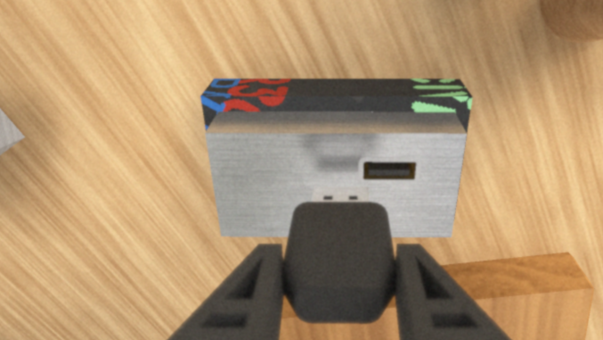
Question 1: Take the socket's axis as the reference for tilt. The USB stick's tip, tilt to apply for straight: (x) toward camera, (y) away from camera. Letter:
x
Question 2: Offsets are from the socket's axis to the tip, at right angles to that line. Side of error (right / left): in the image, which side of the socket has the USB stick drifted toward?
Left
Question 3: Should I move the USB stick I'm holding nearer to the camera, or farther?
I should move it nearer.
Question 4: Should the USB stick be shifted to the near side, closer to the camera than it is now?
Yes
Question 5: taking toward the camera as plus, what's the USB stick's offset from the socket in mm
-1 mm
